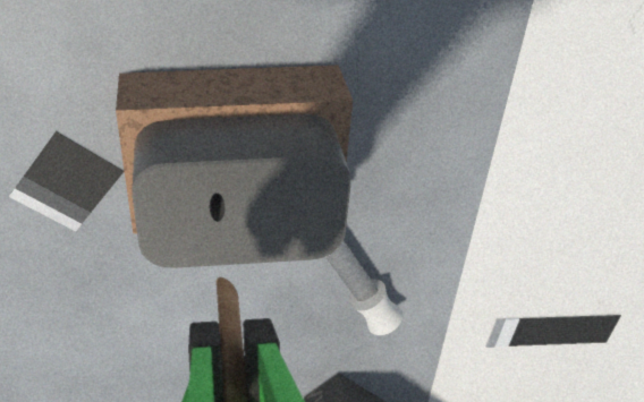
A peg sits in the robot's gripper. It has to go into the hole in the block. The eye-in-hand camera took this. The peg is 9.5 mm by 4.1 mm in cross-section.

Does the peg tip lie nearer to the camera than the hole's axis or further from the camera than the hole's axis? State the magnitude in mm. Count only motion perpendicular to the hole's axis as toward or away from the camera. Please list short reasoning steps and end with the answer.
Tip at (227, 288), hole at (217, 207)
Gap along the axis ≈ 23.0 mm
Pushed straight in, it lands at (221, 232)
Its miss has a component of 25.6 px further from the camera
Scale that way ≈ 2.9 px/mm
Offset = 25.6 / 2.9 = 8.8 mm
Answer: further, 8.8 mm
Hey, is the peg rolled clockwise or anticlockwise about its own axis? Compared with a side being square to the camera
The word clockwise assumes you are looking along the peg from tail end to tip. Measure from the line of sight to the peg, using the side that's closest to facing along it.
anticlockwise
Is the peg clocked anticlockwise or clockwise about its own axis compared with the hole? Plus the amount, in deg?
anticlockwise, 27°
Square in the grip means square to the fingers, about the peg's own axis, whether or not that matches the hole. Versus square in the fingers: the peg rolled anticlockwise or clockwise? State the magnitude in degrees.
anticlockwise, 27°
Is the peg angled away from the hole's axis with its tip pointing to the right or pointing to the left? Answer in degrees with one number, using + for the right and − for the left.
1
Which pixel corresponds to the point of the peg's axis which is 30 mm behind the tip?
(234, 376)
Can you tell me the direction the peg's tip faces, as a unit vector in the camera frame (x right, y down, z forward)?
[-0.09, -0.67, 0.74]
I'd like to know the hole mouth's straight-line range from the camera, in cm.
19.7 cm
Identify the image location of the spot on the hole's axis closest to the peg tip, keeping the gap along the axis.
(222, 262)
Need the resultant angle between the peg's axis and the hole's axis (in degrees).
1°
